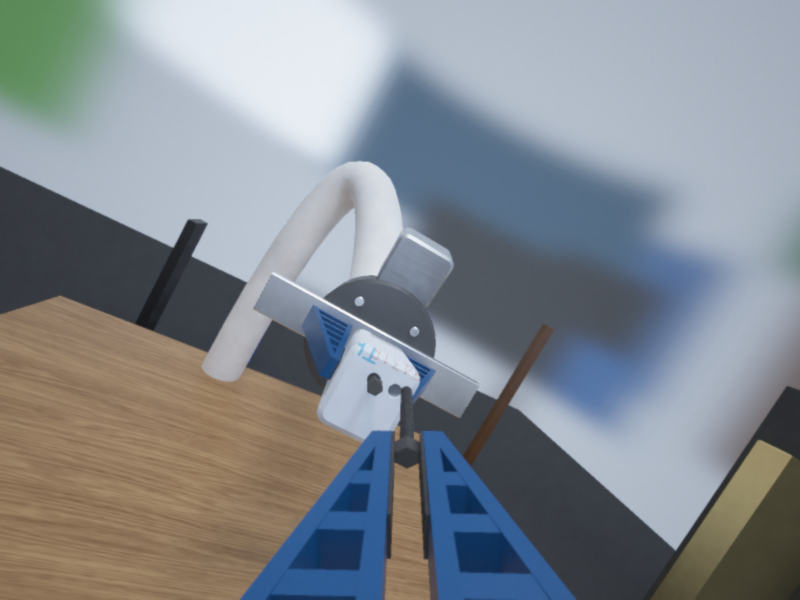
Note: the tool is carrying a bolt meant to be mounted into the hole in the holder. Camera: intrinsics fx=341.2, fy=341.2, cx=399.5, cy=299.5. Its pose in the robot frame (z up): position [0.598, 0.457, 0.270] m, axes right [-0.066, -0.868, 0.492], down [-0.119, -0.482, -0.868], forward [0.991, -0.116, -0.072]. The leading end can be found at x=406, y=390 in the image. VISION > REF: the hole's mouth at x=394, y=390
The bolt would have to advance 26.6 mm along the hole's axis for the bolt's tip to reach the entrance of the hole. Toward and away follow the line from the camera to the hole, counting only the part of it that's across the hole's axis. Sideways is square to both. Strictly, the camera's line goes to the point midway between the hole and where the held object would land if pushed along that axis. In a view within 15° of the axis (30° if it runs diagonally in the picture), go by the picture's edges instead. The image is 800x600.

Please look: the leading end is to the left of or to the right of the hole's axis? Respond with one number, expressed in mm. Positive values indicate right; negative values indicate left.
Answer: 3.0

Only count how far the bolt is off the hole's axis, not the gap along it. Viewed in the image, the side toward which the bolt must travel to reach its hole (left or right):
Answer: Left

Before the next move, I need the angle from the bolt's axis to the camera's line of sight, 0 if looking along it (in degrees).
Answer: 30°

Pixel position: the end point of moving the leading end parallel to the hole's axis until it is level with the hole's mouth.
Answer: x=395, y=367

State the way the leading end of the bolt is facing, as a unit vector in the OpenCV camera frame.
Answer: [0.01, -0.26, 0.97]

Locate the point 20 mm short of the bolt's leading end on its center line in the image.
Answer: x=406, y=443

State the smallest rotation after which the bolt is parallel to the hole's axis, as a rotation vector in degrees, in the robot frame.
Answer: [0, 15, 0]

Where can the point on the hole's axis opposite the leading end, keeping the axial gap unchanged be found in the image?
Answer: x=405, y=421

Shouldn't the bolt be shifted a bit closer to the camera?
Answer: No

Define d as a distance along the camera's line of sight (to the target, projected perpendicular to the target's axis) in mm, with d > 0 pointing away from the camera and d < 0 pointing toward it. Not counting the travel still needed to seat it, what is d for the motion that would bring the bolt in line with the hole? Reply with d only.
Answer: 7.1

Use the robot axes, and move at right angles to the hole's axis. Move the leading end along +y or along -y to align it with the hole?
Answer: -y

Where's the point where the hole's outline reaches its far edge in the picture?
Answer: x=397, y=397

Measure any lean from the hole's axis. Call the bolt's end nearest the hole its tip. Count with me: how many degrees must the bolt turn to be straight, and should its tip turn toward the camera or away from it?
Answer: 10 degrees, away from the camera.

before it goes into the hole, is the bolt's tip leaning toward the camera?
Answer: yes
